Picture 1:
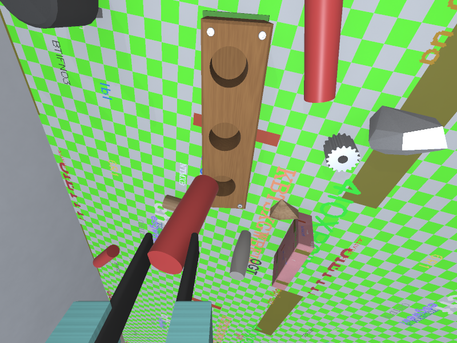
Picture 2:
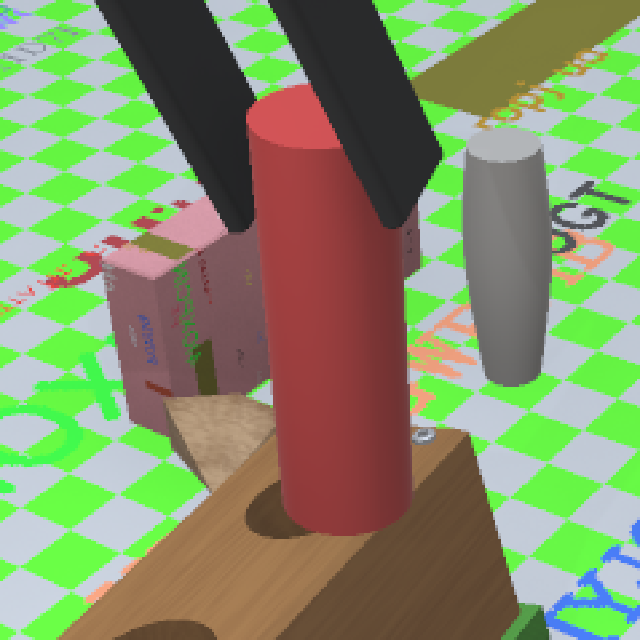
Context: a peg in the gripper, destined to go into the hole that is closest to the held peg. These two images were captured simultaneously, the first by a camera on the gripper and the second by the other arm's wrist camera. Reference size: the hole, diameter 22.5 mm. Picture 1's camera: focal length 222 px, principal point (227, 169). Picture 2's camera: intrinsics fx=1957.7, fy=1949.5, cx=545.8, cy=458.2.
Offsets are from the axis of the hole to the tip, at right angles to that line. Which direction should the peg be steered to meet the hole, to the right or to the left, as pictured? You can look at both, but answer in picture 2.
It should be steered to the left.

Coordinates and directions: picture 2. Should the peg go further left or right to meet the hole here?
left

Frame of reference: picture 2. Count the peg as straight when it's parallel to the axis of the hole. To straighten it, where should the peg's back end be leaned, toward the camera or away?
It should be leaned away from the camera.

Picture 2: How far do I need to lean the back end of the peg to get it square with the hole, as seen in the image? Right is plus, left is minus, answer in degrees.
-11°

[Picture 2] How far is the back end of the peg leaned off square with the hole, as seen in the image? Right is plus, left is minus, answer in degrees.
11°

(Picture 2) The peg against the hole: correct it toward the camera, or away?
away

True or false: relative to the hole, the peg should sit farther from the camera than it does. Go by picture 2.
True
